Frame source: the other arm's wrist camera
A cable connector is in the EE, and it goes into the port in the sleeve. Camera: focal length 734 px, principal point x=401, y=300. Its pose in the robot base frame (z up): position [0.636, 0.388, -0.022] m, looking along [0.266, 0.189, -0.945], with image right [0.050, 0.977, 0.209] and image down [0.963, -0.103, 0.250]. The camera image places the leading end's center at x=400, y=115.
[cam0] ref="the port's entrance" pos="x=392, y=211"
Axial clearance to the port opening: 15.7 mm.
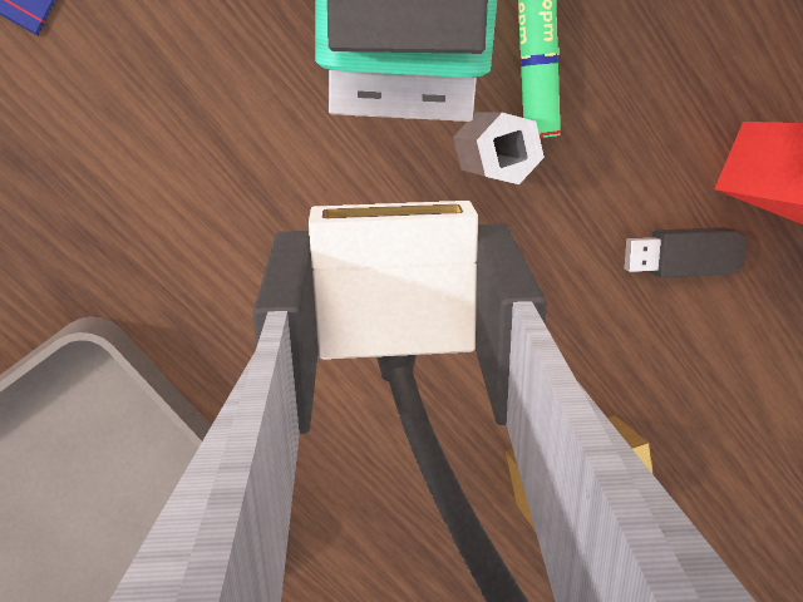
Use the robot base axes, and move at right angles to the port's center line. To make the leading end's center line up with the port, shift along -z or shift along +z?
-z
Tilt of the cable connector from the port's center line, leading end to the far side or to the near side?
Far side
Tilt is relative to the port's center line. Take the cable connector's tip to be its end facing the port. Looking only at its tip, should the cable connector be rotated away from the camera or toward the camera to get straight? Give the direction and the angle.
Toward the camera, 2.8°
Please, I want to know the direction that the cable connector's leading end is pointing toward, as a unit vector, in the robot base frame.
[0.98, -0.06, -0.19]
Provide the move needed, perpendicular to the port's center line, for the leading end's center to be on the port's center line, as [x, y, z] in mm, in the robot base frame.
[-0.5, -0.9, -3.9]
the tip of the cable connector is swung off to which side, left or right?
left
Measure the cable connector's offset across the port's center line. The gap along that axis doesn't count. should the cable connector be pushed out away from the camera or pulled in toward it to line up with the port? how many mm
pushed out away from the camera, 4 mm
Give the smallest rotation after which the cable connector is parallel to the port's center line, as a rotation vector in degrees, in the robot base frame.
[0, -4, 3]
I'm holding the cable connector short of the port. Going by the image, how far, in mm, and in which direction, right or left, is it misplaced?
2 mm, right
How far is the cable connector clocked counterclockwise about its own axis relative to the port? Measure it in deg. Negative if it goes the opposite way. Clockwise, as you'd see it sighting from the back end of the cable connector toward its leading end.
-4.7
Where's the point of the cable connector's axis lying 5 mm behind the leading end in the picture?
x=402, y=80
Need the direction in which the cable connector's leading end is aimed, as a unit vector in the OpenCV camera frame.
[-0.05, 0.90, 0.43]
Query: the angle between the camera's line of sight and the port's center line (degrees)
74.3
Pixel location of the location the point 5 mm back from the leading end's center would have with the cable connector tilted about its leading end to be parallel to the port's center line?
x=400, y=80
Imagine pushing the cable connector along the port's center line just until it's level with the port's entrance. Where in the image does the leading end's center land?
x=403, y=217
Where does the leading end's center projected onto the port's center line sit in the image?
x=389, y=112
